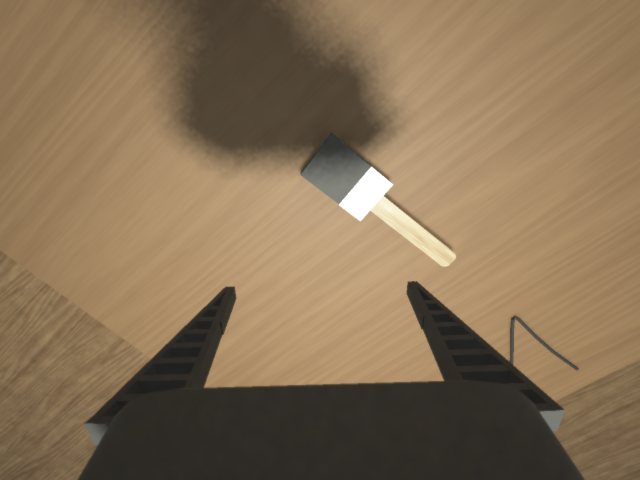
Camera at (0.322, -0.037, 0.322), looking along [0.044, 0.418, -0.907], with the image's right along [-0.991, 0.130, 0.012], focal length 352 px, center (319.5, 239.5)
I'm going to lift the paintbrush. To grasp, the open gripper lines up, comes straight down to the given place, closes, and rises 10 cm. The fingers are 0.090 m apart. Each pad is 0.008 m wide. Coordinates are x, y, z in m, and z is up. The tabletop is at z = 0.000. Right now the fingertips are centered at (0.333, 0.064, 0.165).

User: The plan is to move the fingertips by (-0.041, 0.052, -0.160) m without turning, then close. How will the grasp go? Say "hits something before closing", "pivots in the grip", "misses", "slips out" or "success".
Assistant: hits something before closing

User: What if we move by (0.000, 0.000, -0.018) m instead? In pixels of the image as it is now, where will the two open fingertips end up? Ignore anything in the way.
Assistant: (241, 275) and (399, 270)

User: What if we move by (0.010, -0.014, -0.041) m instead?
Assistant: (228, 238) and (374, 234)

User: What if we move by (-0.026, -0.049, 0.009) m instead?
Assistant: (264, 203) and (469, 197)

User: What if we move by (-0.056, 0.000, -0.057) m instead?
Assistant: (335, 235) and (470, 231)
